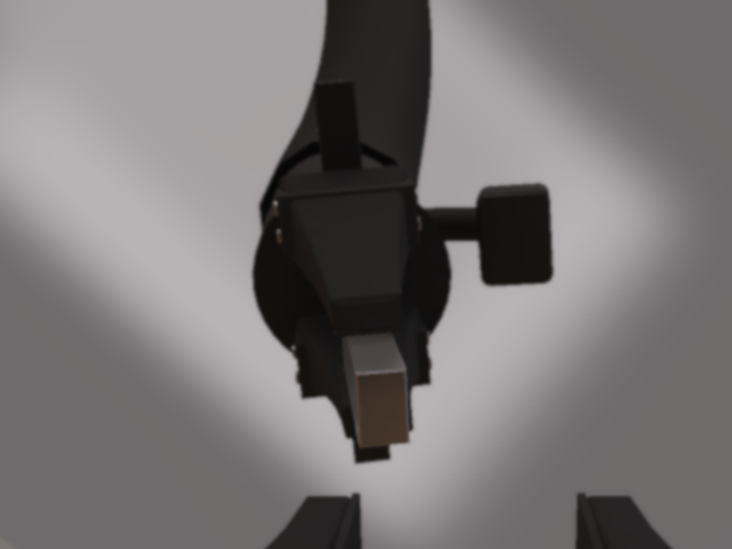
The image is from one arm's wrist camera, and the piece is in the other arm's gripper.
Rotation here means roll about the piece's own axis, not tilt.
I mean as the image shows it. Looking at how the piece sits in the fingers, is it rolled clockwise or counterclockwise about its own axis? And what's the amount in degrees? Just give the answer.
2° clockwise
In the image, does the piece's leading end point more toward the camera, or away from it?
toward
